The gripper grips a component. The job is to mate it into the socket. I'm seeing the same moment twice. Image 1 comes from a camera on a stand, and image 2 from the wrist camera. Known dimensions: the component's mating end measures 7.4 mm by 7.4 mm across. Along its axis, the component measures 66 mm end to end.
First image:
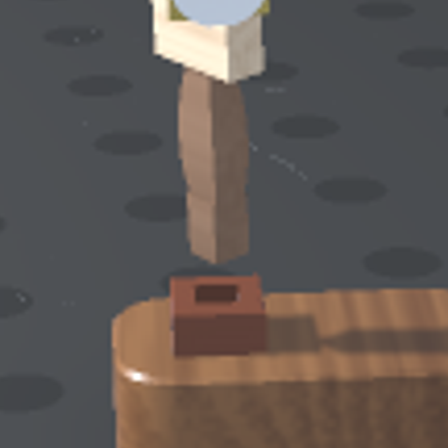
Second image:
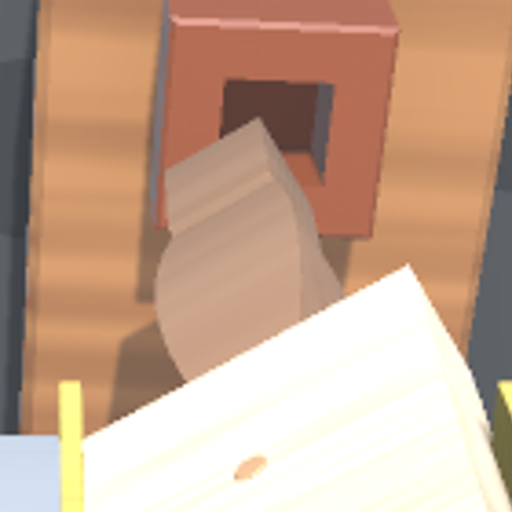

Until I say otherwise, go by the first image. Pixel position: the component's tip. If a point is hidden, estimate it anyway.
(220, 252)

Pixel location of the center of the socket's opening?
(217, 293)

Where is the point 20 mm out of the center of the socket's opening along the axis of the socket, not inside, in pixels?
(214, 187)

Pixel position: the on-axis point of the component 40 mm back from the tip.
(207, 35)

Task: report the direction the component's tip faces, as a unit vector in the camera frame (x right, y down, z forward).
[0.06, 0.95, 0.31]

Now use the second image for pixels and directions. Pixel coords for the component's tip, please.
(237, 186)

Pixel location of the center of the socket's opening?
(274, 133)

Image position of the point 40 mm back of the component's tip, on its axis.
(276, 449)

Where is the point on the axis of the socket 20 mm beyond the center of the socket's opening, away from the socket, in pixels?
(301, 245)

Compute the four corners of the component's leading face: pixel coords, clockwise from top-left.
(164, 169), (258, 115), (310, 203), (217, 255)

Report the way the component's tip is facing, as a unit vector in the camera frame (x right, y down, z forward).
[0.03, -0.48, 0.88]

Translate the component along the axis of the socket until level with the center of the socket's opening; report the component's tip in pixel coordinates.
(228, 138)

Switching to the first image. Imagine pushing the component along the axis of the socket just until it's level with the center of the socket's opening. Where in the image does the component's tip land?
(221, 301)

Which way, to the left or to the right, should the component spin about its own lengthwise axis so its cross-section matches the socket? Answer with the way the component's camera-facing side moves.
left

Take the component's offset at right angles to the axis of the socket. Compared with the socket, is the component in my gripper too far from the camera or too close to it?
It's too close to the camera.

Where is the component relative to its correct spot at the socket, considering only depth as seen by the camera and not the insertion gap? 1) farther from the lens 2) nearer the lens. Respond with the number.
2

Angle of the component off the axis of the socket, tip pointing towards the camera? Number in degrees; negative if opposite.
-2

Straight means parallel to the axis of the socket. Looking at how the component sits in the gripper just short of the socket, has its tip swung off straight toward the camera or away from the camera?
Its tip has swung 2° away from the camera.

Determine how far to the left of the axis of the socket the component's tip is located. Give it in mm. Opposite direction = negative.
-1

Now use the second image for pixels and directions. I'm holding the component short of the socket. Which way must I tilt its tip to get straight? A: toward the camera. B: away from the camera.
A

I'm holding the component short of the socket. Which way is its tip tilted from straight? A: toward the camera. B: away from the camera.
B
